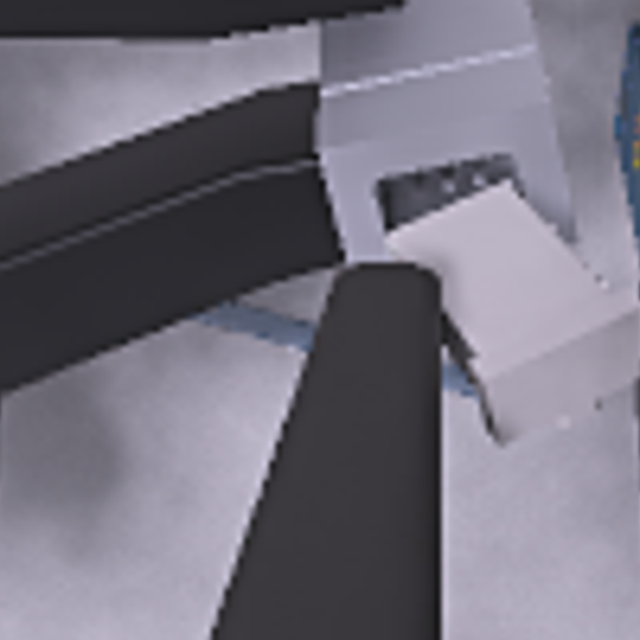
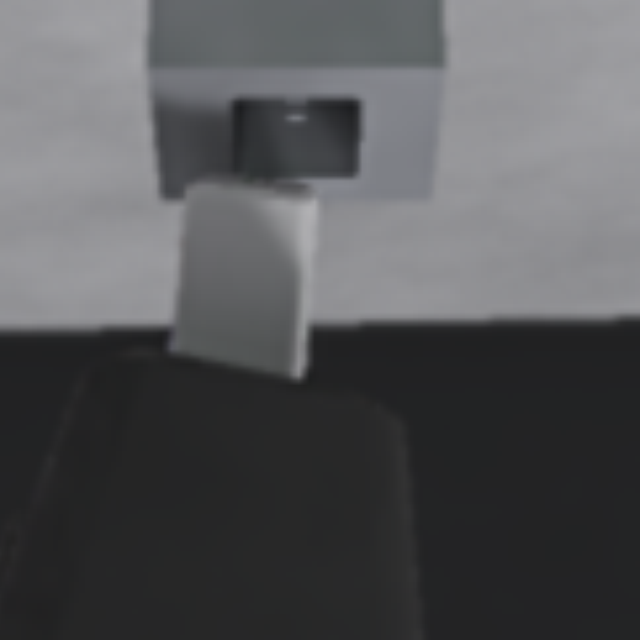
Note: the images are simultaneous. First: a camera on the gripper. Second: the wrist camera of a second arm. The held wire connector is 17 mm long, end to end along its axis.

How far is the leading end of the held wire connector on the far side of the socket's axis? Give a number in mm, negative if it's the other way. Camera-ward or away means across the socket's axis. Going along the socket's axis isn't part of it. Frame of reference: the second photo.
-0.3
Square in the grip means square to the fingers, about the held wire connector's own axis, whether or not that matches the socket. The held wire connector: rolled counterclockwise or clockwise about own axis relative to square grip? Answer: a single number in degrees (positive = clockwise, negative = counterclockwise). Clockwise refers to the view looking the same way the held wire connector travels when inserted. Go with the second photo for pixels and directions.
-13
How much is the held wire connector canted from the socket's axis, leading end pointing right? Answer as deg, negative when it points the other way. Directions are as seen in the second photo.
5
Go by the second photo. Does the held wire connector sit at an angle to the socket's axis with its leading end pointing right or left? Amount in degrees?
right, 5 degrees
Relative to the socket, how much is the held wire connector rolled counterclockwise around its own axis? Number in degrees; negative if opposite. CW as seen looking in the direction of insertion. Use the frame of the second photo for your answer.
2
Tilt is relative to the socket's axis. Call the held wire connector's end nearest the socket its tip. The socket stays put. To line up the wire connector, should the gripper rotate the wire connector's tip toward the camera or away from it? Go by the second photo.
Rotate the tip 21° away from the camera.
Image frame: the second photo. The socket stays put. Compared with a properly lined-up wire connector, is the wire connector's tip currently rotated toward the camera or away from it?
The tip is rotated 21° toward the camera.
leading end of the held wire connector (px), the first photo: [451, 232]
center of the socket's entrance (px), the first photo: [450, 197]
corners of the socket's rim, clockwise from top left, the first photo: [371, 180], [513, 150], [528, 214], [388, 243]
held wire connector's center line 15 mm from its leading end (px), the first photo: [556, 356]
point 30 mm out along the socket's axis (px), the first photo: [477, 486]
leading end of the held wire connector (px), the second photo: [255, 182]
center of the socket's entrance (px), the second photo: [296, 138]
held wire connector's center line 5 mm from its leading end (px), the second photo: [241, 320]
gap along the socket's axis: 1.8 mm
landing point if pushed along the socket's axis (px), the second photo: [255, 136]
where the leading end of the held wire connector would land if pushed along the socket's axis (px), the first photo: [450, 218]
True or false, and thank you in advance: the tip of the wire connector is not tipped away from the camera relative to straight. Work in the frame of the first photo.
True
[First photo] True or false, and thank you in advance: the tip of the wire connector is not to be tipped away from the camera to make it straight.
False
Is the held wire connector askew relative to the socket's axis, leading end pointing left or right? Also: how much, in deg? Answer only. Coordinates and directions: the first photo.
left, 21 degrees
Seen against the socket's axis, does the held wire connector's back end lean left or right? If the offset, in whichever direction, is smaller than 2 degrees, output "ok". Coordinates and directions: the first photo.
right
